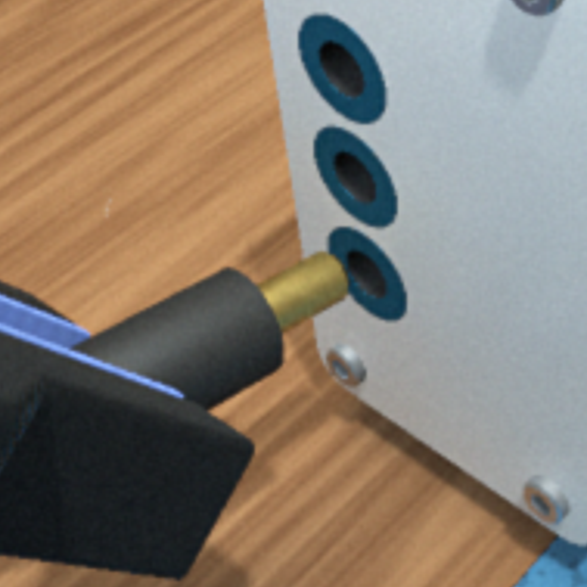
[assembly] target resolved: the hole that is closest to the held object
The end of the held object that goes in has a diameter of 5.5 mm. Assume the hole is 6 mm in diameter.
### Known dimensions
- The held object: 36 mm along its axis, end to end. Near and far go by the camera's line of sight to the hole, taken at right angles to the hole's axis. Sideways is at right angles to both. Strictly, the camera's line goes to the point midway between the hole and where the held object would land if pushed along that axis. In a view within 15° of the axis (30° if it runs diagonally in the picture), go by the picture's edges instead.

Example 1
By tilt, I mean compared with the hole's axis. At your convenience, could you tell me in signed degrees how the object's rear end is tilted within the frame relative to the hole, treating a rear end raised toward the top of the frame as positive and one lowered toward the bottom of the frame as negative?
+7.5°
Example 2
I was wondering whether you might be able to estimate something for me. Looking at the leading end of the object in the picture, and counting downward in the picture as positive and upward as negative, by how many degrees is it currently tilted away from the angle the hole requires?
+7.5°
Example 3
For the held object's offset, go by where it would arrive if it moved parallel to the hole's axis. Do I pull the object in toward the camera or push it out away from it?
Push it out away from the camera, 2.5 mm.
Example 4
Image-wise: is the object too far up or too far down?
Too far up
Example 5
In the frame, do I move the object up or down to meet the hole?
down
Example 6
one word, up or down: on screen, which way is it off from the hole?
up
